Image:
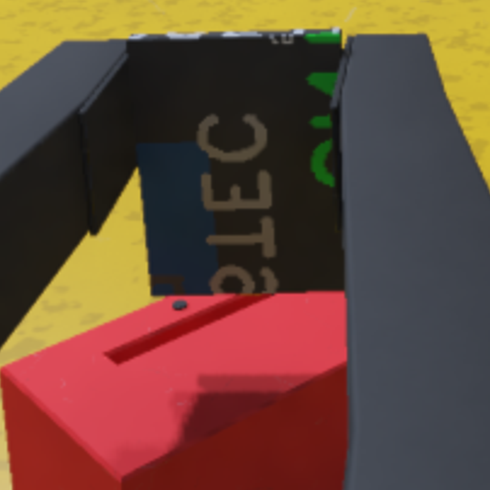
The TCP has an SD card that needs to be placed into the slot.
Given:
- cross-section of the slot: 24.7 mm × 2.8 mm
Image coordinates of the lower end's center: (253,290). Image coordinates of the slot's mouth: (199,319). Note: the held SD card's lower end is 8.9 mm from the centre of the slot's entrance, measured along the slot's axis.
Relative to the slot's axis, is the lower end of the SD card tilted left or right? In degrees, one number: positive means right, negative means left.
1
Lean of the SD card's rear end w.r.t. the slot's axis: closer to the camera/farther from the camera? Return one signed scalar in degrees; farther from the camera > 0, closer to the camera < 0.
0
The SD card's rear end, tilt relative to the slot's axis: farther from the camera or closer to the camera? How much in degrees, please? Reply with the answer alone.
0°
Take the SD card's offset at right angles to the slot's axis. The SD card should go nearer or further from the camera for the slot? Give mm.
Further, 10 mm.
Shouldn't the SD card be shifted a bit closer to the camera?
No
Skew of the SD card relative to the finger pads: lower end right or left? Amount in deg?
right, 1°
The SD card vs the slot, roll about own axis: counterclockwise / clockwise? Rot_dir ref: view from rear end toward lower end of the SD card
clockwise
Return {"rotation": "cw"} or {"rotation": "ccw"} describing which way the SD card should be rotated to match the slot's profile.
{"rotation": "ccw"}
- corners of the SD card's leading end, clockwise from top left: (154,288), (355,283), (353,292), (150,297)
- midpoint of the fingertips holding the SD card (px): (247,90)
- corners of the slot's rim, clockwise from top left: (106,353), (271,281), (284,288), (118,363)
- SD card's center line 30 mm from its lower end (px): (235,50)
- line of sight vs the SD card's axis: 61°
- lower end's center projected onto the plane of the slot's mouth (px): (257,357)
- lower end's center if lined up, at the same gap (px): (195,256)
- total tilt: 1°
